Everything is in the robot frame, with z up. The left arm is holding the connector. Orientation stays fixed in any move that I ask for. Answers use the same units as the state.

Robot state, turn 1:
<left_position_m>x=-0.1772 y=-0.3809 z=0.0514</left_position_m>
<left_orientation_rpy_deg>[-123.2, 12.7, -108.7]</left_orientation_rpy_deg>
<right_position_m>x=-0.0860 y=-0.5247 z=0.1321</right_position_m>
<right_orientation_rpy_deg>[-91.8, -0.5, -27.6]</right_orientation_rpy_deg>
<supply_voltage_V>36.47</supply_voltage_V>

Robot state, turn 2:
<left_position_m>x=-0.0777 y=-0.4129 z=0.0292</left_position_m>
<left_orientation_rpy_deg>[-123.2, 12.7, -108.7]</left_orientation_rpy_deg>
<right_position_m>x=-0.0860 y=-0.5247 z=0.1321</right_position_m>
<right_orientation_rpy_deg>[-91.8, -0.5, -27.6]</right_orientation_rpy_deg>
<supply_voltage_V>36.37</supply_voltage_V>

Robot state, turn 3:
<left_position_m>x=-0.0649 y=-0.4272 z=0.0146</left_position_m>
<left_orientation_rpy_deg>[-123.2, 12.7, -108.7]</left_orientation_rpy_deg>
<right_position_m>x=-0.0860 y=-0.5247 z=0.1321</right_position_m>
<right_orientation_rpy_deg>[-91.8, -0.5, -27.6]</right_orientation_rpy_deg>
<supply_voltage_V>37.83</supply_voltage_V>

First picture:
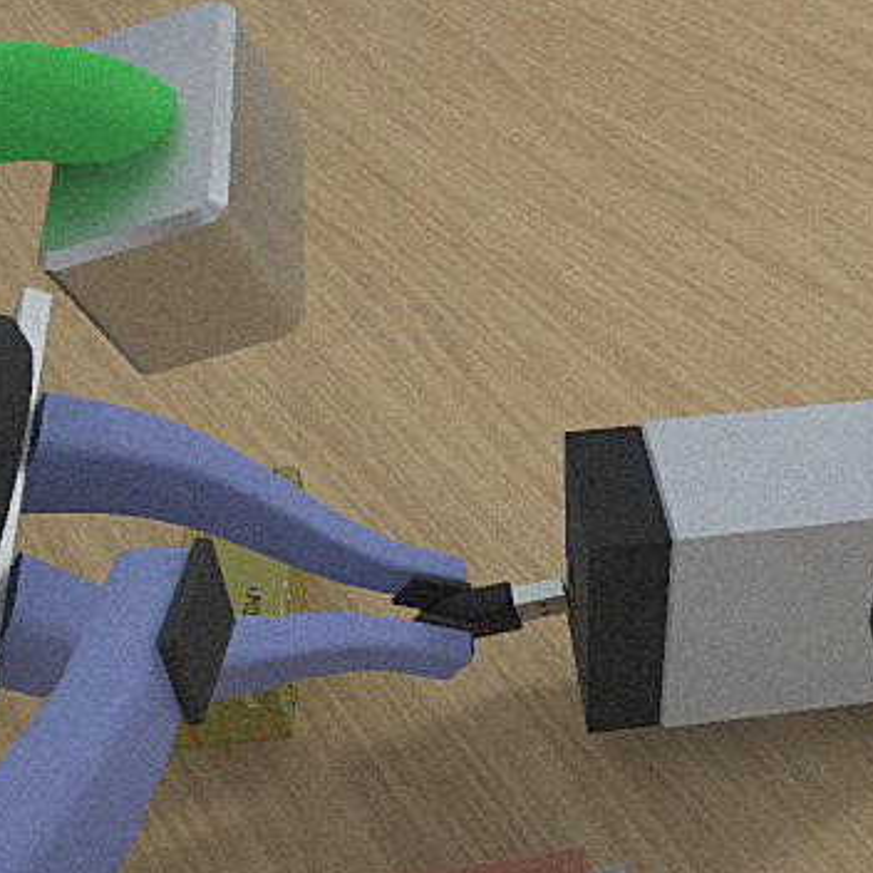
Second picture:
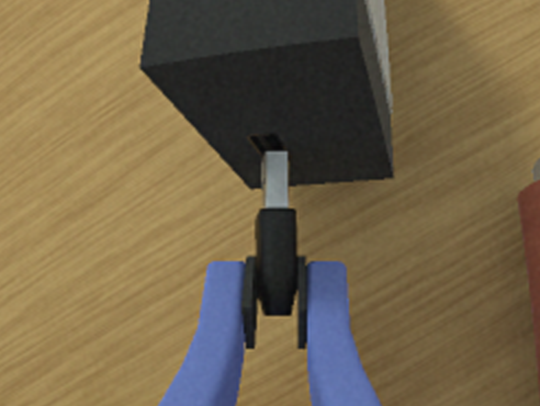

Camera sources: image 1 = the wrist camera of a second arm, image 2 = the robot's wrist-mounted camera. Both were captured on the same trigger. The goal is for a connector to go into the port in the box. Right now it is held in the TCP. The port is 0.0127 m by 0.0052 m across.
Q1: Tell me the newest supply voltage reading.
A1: 37.83 V

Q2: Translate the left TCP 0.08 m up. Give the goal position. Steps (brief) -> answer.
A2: Now at x=-0.0649 y=-0.4272 z=0.0146
Move by x=0.0000 y=0.0000 z=0.0800
x: -0.0649 + 0.0000 = -0.0649
y: -0.4272 + 0.0000 = -0.4272
z: 0.0146 + 0.0800 = 0.0946
=> x=-0.0649 y=-0.4272 z=0.0946

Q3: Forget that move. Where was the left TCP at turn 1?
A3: x=-0.1772 y=-0.3809 z=0.0514
